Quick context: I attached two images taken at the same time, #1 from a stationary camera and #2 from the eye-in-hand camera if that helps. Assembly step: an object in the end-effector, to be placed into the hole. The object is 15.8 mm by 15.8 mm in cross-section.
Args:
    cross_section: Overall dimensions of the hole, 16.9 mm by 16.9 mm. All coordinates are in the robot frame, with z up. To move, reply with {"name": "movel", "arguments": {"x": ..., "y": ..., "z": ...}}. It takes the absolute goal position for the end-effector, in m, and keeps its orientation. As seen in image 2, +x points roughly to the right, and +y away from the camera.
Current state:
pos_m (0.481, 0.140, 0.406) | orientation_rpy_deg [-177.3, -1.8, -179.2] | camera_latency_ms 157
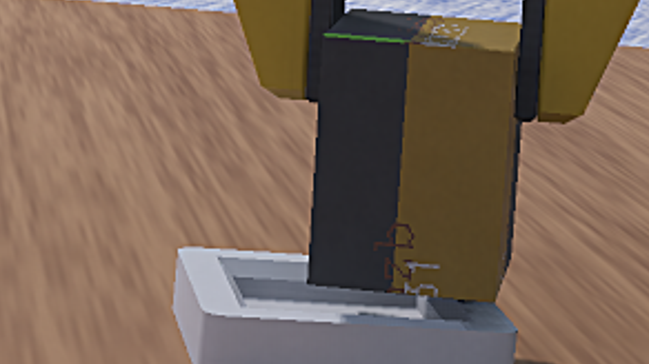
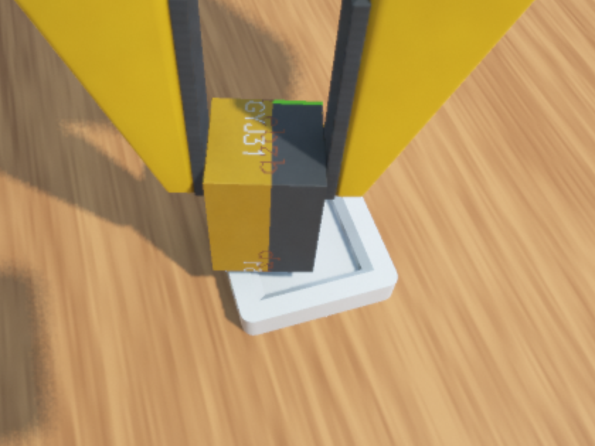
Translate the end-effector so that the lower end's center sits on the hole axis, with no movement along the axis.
{"name": "movel", "arguments": {"x": 0.487, "y": 0.141, "z": 0.406}}
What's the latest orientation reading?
[-177.3, -1.8, -179.2]
